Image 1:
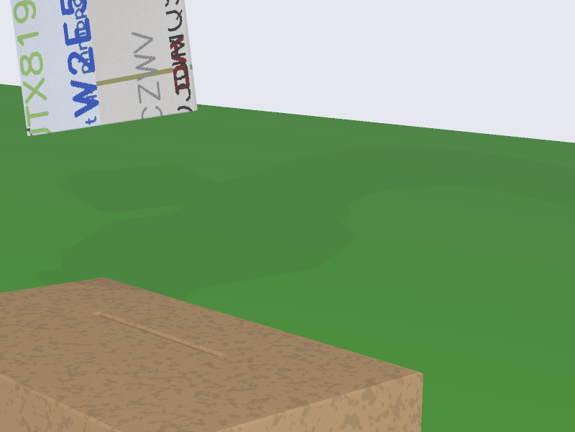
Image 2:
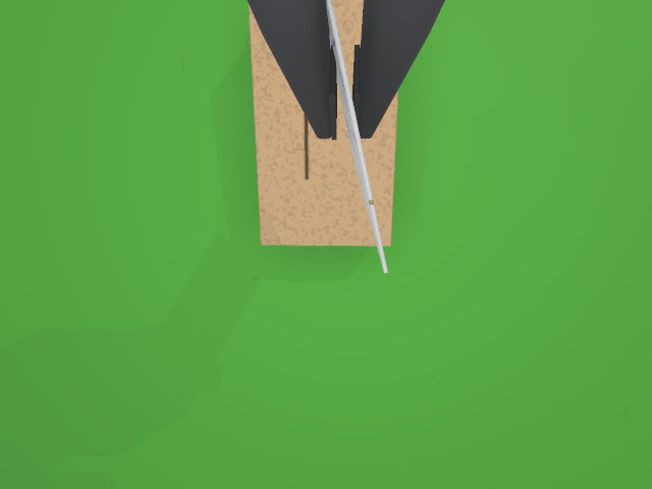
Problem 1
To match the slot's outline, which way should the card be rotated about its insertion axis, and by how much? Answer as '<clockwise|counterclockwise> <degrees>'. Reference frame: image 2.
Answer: clockwise 14
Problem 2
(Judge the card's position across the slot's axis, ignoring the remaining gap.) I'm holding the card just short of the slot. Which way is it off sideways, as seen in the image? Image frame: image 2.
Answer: Right.
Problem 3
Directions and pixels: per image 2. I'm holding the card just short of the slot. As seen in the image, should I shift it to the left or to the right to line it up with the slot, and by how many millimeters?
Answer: To the left, 19.5 mm
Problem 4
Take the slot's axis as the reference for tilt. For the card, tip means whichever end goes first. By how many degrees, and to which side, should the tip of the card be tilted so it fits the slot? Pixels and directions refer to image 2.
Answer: 2° to the right
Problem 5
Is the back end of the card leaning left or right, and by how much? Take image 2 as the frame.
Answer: Right, 2°
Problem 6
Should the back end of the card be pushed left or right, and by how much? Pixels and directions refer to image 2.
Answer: Left, 2°
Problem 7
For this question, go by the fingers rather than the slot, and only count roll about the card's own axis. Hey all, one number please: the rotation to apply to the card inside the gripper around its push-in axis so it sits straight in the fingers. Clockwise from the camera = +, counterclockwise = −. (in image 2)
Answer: 13°
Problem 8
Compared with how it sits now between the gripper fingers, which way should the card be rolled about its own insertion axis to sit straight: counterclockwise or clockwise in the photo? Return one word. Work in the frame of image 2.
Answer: clockwise
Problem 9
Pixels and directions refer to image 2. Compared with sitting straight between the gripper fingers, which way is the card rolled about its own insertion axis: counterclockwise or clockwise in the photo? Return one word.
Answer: counterclockwise
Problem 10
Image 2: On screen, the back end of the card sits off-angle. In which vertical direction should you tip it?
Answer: Up
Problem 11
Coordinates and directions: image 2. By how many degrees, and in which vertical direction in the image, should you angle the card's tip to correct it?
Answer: 9° down
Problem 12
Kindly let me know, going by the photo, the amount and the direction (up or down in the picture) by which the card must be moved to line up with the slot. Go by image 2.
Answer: Down, 8.1 mm
